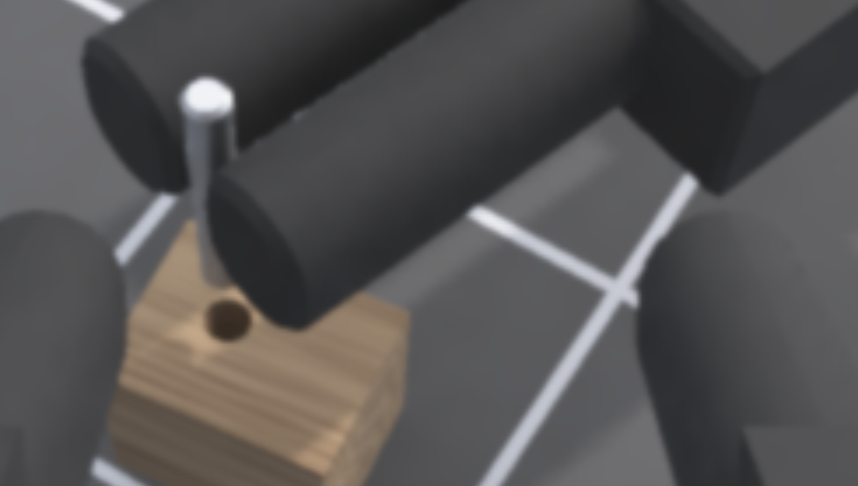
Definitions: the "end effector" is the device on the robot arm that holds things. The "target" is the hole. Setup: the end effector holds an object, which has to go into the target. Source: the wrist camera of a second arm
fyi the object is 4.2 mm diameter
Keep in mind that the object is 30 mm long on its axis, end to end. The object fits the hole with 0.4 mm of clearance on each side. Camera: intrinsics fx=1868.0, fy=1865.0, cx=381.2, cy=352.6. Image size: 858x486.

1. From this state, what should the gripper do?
It's lined up and straight, so push it straight in.
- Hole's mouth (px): (227, 320)
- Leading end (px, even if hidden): (223, 273)
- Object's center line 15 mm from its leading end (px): (215, 191)
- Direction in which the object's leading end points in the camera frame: [-0.03, 0.45, 0.89]
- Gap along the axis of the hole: 0.97 cm
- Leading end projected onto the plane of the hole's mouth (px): (227, 320)
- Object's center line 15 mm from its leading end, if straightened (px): (215, 190)
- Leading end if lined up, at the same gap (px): (223, 273)
